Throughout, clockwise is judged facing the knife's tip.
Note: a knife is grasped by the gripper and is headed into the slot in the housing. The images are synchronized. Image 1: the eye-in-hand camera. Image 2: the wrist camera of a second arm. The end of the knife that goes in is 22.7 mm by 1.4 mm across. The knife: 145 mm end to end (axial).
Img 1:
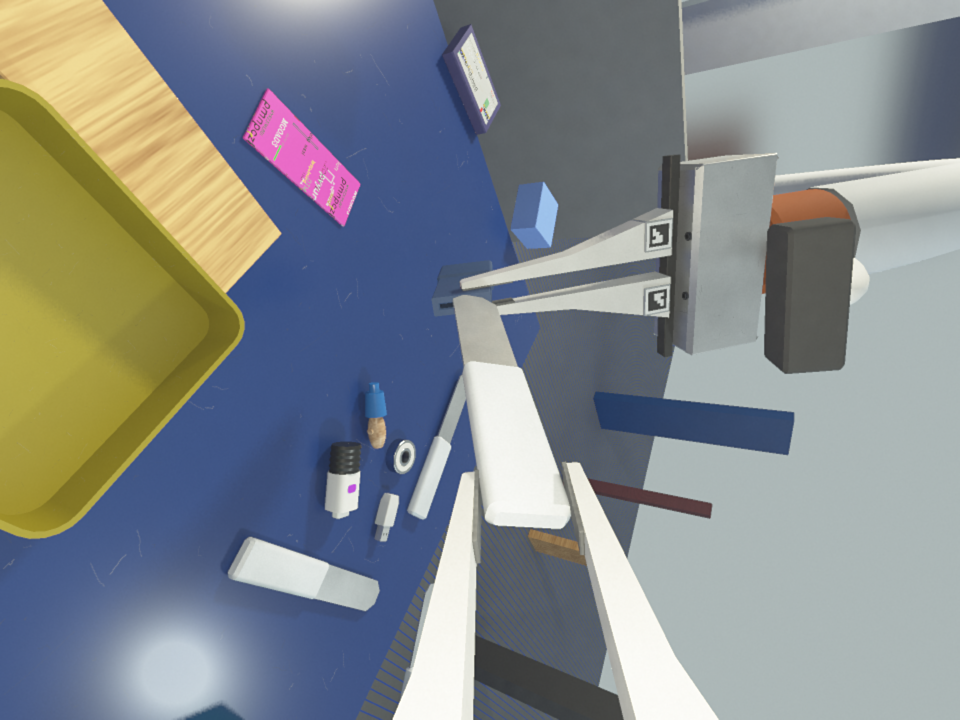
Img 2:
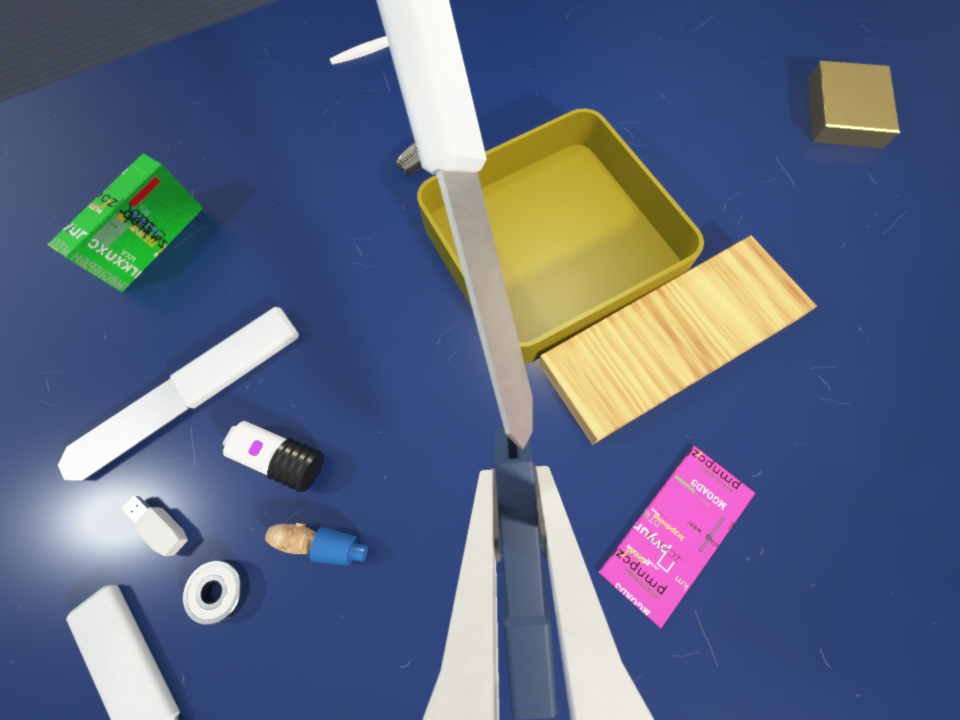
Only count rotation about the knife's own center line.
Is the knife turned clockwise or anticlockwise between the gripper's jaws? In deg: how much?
19.8 deg anticlockwise
